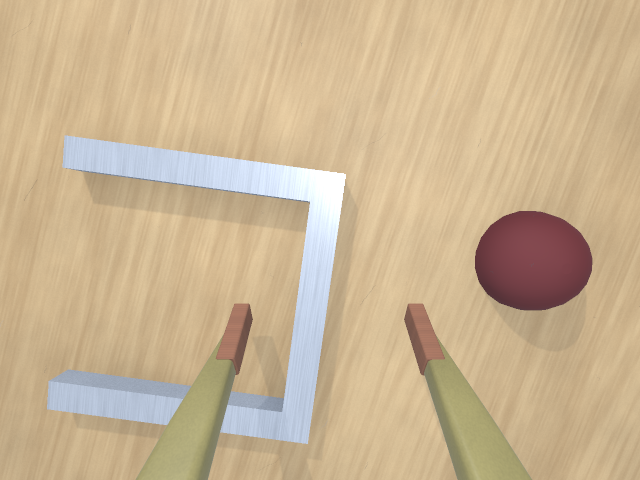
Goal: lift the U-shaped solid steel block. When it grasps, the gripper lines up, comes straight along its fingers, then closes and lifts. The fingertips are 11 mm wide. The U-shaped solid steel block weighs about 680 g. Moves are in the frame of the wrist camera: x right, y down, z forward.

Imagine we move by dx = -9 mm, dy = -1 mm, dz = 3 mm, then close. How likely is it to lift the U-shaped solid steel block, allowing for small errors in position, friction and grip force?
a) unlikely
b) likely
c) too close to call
c

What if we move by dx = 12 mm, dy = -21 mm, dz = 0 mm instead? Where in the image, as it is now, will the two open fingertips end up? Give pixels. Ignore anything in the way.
[274, 274] and [428, 274]

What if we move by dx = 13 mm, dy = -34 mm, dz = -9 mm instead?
[272, 251] and [436, 251]
